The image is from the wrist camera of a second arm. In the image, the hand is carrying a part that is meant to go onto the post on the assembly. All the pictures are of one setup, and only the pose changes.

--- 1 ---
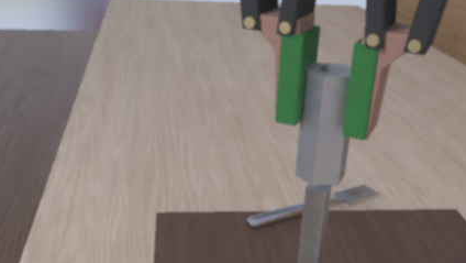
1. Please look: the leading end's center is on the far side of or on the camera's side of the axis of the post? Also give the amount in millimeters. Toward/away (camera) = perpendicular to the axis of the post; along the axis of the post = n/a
0.0 mm
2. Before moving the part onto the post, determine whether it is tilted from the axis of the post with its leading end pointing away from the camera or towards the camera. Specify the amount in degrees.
0 degrees
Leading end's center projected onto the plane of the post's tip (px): [318, 186]
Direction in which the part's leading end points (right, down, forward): [-0.06, 0.92, 0.38]
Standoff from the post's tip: 5.5 mm

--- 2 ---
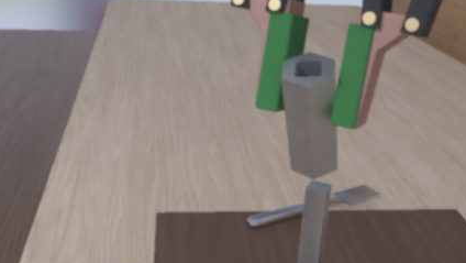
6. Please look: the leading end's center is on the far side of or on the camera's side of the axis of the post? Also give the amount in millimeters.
4.3 mm to the camera's side
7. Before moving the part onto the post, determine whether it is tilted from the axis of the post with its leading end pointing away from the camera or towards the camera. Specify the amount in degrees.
20 degrees away
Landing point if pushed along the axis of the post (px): [311, 190]
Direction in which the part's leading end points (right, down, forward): [0.12, 0.74, 0.66]
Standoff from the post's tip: 14.0 mm

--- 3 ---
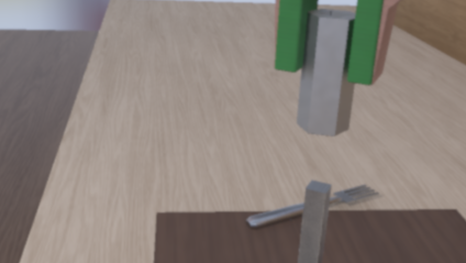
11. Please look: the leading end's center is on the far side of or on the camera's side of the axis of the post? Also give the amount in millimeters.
1.7 mm to the far side
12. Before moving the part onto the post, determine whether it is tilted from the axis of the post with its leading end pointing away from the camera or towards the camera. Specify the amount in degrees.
0 degrees
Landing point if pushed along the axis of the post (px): [316, 184]
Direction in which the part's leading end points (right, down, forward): [-0.06, 0.92, 0.38]
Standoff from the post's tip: 27.5 mm

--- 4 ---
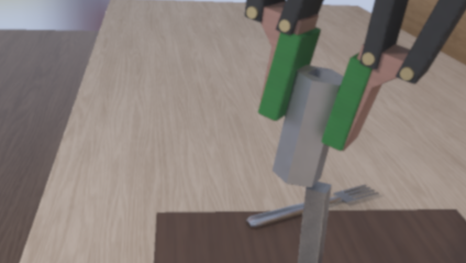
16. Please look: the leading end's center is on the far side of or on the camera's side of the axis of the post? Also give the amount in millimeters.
3.1 mm to the far side
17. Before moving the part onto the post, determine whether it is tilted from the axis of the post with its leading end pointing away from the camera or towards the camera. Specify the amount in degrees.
2 degrees away
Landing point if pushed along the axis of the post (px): [295, 180]
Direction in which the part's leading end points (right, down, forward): [-0.19, 0.89, 0.42]
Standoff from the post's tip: 3.0 mm

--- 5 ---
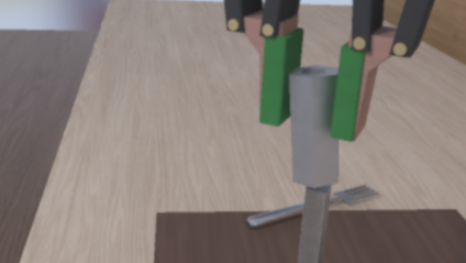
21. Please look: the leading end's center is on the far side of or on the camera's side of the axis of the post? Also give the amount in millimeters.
0.8 mm to the far side
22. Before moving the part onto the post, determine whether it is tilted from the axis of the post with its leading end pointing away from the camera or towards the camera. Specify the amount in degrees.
2 degrees towards
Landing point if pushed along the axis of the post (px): [315, 185]
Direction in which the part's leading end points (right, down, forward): [0.05, 0.94, 0.33]
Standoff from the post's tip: 3.7 mm

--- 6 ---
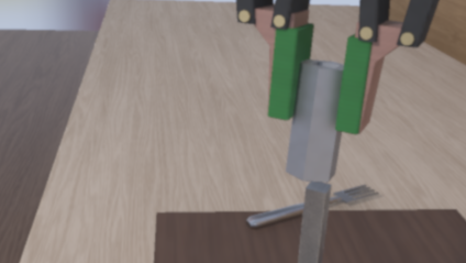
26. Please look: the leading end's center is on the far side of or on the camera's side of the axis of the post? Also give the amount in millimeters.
1.6 mm to the camera's side
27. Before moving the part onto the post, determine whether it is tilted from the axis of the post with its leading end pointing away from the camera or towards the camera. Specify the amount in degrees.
5 degrees towards
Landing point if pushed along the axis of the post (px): [309, 186]
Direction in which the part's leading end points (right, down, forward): [-0.11, 0.95, 0.30]
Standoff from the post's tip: 6.6 mm

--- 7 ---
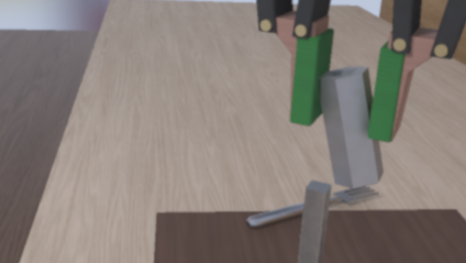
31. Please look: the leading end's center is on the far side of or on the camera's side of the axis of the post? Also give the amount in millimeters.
4.1 mm to the far side
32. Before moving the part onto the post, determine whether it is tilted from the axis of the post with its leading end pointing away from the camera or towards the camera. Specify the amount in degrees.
3 degrees towards
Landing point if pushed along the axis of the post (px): [358, 187]
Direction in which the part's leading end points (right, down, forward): [0.20, 0.94, 0.28]
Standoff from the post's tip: 4.6 mm

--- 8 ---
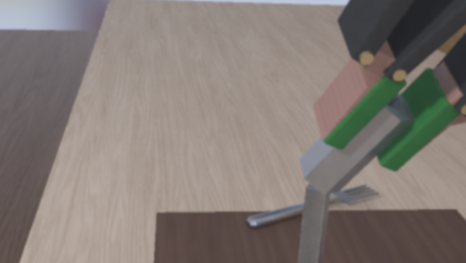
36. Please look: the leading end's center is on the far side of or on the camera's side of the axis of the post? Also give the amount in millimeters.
1.5 mm to the camera's side
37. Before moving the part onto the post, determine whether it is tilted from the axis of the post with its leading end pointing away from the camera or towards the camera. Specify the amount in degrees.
13 degrees away
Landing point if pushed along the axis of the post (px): [317, 187]
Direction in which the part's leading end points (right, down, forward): [-0.53, 0.64, 0.56]
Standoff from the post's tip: 6.0 mm
